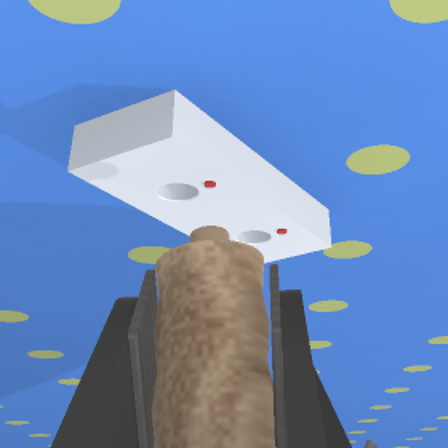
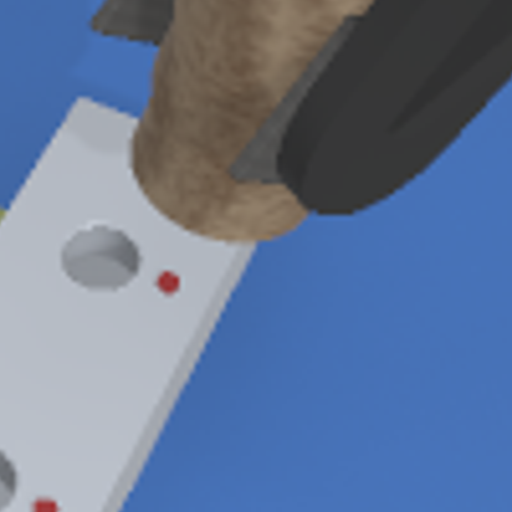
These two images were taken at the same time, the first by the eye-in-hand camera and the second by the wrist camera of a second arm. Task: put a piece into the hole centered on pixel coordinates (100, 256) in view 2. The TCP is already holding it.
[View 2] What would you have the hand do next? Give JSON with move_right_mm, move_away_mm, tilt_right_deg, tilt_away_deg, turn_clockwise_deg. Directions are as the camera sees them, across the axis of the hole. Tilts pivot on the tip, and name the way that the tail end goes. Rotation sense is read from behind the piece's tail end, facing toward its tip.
{"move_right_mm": -8.8, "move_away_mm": -0.1, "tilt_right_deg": -6, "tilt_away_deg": -1, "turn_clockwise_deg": 0}
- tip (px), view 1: [209, 234]
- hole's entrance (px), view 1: [177, 192]
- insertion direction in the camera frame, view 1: [-0.05, -0.81, 0.58]
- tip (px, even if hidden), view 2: [212, 200]
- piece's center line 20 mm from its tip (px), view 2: [269, 38]
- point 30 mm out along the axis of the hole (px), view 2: [124, 24]
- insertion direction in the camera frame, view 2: [-0.04, 0.64, 0.76]
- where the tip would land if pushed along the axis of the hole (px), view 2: [200, 269]
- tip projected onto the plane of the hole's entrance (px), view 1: [210, 174]
